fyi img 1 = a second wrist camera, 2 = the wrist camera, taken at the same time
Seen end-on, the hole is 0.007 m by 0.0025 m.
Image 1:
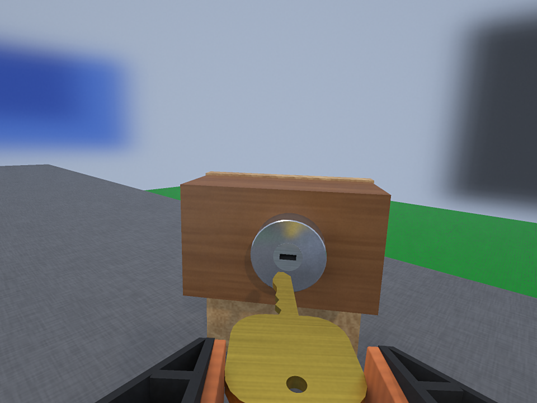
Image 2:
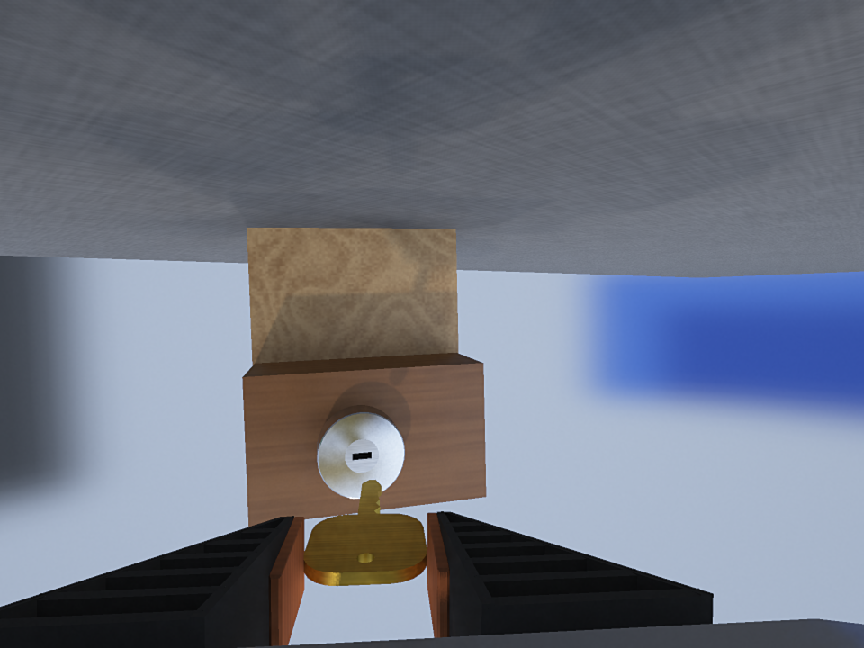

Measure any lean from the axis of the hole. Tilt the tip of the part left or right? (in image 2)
Left
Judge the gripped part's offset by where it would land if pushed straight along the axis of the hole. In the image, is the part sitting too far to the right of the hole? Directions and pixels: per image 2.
Yes
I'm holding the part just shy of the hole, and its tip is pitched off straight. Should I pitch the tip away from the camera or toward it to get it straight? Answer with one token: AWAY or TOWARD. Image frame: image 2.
TOWARD
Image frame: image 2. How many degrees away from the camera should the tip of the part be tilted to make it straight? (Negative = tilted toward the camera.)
-3°
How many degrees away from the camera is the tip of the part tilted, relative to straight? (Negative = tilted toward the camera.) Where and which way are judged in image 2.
3°
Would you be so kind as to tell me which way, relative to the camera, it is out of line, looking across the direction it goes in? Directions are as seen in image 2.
Away from the camera
